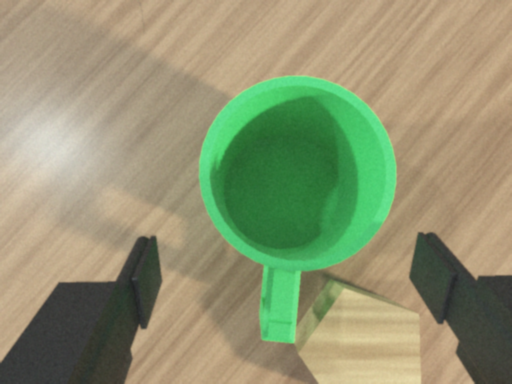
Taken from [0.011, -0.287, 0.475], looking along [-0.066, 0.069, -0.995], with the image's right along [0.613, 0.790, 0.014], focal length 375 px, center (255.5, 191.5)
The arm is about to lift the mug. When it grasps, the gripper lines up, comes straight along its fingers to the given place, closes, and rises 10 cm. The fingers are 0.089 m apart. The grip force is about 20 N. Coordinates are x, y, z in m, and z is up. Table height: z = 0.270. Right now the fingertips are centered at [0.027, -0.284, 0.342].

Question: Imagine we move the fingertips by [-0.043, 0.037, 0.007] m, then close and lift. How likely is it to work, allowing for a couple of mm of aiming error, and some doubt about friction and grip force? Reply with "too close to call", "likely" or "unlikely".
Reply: too close to call
